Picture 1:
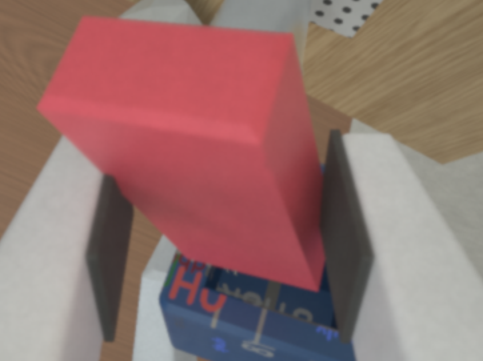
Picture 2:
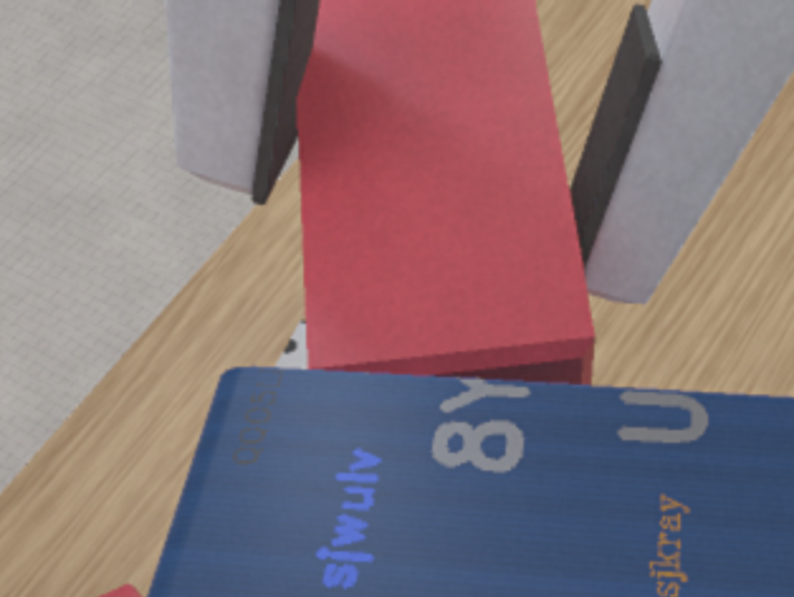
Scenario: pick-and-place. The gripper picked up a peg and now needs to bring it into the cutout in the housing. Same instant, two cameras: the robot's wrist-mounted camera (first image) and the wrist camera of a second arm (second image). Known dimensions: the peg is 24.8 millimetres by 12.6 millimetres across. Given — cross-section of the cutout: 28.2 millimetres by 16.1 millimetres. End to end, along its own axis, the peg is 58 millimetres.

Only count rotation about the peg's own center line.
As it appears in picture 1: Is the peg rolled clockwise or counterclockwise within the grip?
Clockwise
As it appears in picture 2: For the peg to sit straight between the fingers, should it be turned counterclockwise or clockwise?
Clockwise
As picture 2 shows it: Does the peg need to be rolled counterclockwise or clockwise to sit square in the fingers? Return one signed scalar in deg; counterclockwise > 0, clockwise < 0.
-17
